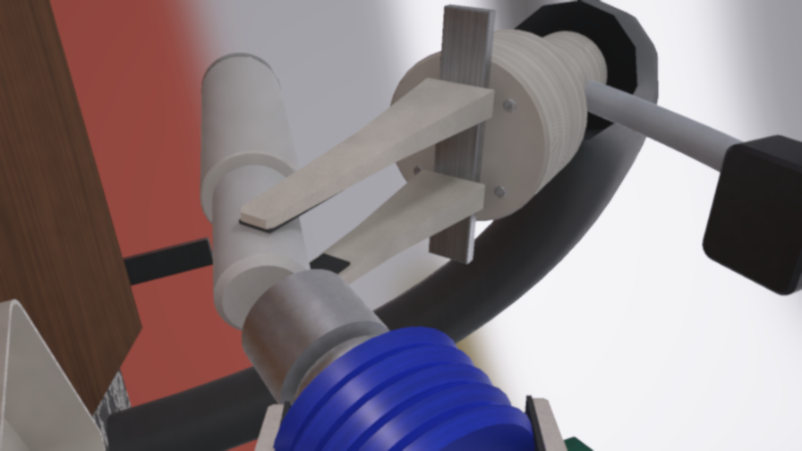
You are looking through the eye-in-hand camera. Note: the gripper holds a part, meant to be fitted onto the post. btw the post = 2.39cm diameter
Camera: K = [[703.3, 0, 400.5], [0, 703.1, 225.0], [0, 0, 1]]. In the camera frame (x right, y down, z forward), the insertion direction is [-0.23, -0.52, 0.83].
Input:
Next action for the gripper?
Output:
Swing the part's back end 20 deg left and 4 deg closer to the camera, pivoting on its leading end. Move the part 7 mm left and 2 mm closer to the camera. Then slide it straight on.

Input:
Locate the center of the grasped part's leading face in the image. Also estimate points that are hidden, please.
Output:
(297, 319)

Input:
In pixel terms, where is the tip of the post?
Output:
(265, 300)

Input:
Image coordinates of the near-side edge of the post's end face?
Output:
(259, 266)

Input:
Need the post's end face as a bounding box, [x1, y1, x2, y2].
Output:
[222, 265, 307, 332]

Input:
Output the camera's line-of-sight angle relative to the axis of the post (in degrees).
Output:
37 deg

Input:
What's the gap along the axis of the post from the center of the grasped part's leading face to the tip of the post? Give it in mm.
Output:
7 mm

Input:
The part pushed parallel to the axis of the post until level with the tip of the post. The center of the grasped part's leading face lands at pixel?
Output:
(294, 302)
